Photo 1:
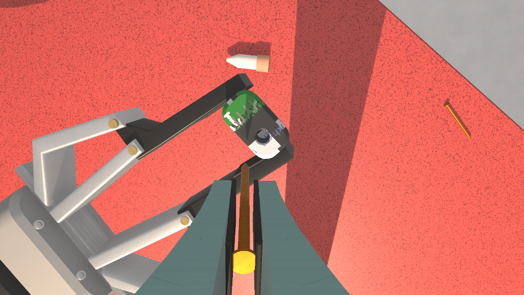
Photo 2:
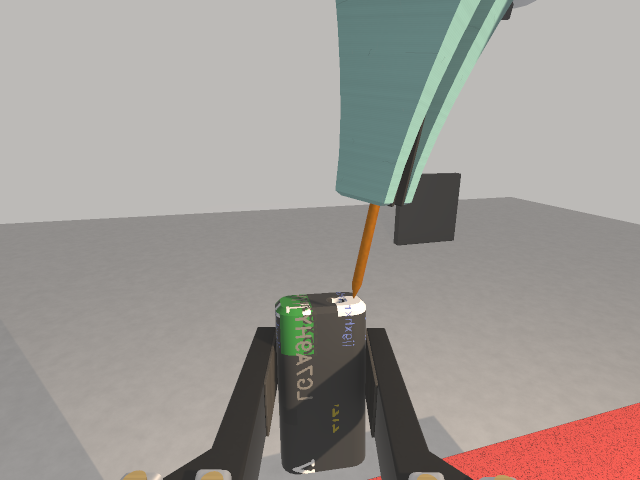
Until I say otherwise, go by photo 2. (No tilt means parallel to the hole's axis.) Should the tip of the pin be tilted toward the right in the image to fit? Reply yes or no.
yes
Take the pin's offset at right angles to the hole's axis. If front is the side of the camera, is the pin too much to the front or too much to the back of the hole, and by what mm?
Too much to the front, 11 mm.
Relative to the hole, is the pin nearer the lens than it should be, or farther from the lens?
Nearer
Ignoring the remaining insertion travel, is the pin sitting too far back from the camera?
No.
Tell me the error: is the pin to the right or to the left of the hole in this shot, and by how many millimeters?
To the right, 5 millimeters
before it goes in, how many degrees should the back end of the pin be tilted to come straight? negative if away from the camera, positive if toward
-4°
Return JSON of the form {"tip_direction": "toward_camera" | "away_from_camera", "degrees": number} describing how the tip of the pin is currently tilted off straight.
{"tip_direction": "away_from_camera", "degrees": 4}
